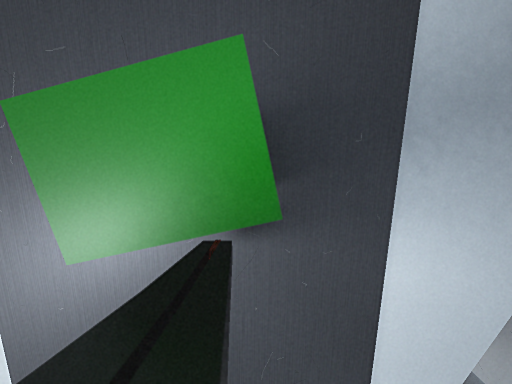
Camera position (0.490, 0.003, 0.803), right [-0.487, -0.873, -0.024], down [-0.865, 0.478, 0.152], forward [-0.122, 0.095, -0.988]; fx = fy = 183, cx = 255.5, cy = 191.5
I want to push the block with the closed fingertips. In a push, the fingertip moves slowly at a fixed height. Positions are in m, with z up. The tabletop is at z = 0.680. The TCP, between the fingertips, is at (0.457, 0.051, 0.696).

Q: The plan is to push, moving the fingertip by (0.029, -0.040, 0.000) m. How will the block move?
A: It slides, and turns counterclockwise by about 25° (seen from above).

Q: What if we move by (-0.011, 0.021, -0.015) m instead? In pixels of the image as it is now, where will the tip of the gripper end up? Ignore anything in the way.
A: (205, 264)

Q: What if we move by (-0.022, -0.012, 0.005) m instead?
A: (251, 273)

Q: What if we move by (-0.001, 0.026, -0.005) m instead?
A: (188, 264)

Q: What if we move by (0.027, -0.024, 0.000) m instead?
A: (229, 192)
